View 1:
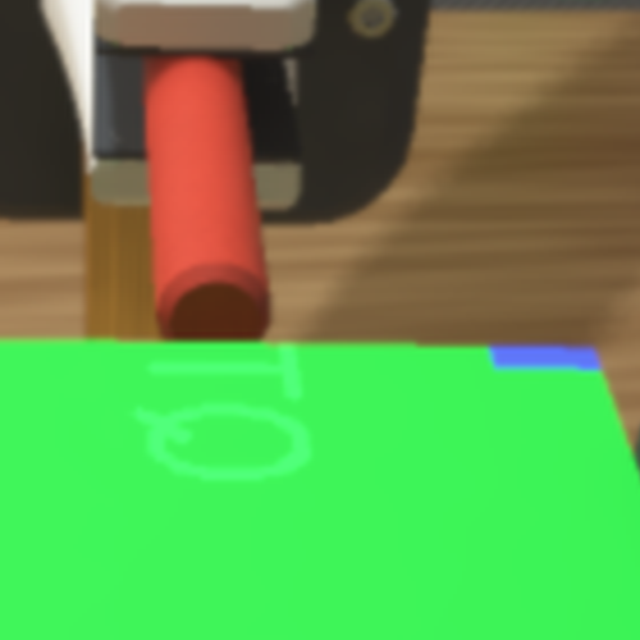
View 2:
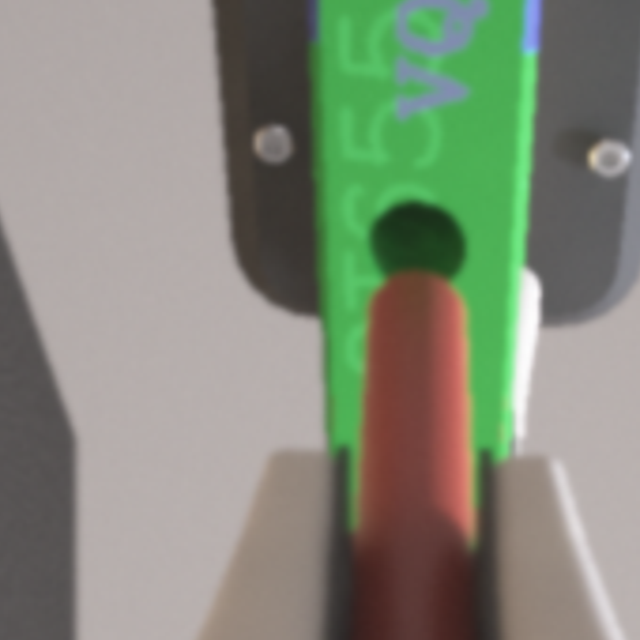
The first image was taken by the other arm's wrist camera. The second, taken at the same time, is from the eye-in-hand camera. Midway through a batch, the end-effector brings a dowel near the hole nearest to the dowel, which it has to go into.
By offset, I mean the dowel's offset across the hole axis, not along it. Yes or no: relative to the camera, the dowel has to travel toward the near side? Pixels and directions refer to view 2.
No
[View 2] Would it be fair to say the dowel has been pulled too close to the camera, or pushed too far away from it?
pulled
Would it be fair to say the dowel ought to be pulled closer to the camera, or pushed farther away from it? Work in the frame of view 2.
pushed
